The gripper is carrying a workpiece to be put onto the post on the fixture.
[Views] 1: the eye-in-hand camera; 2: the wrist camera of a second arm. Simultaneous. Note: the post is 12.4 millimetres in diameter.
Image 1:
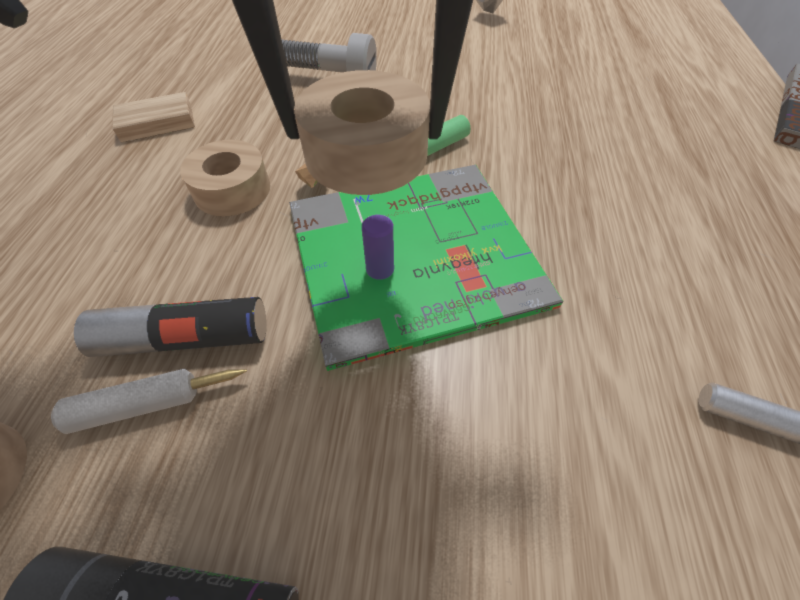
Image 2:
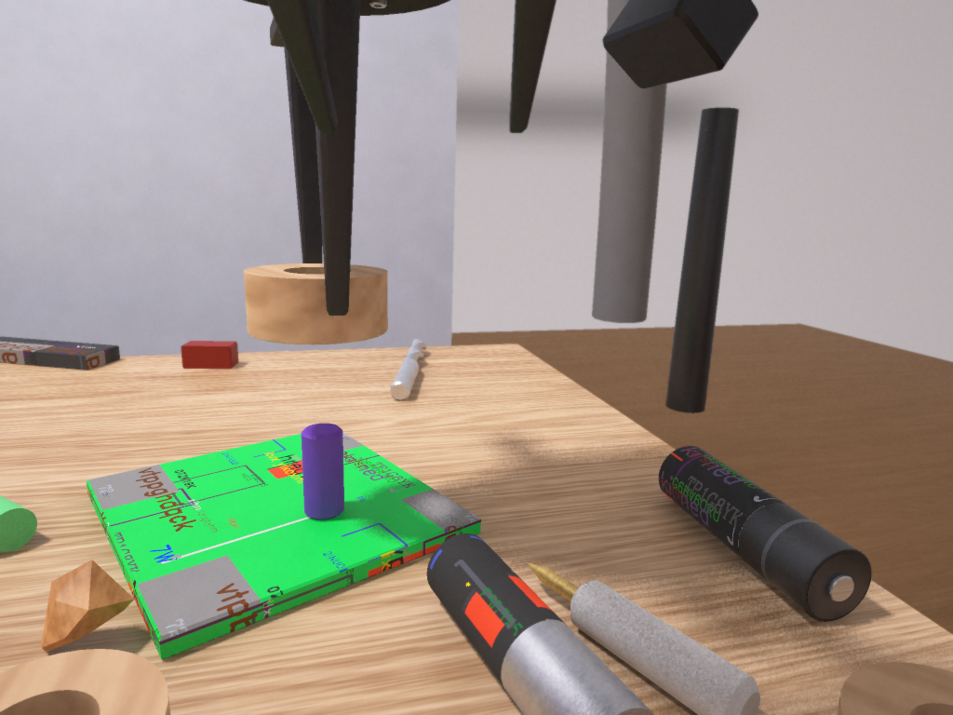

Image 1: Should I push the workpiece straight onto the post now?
Yes. It's lined up and straight, so push it straight on.
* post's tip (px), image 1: (377, 224)
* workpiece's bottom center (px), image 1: (366, 154)
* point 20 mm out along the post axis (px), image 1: (374, 182)
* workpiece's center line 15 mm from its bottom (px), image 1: (363, 111)
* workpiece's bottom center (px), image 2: (319, 329)
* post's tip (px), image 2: (322, 428)
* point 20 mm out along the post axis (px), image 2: (320, 365)
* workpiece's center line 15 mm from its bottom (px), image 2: (317, 278)
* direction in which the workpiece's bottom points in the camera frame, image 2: [-0.03, 0.97, 0.24]
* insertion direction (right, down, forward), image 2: [-0.03, 0.97, 0.24]
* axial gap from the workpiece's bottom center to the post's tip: 31.4 mm
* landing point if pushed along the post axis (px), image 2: (322, 431)
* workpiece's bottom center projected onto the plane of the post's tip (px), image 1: (371, 223)
